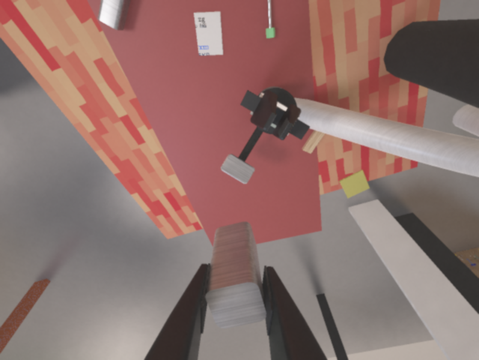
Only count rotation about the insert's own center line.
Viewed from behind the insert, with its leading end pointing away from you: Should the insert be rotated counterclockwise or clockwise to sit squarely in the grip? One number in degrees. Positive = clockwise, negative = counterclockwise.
18
